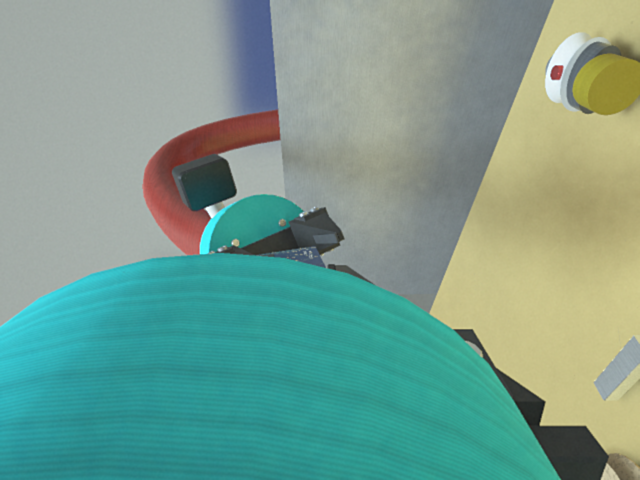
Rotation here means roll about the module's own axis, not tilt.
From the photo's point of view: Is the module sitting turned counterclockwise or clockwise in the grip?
counterclockwise
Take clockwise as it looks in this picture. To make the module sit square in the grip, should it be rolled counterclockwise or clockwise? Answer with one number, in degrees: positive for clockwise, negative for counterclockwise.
8
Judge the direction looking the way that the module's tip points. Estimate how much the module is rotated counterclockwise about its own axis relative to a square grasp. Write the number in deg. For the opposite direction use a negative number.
8
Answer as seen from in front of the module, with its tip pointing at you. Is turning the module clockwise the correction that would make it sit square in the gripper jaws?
no
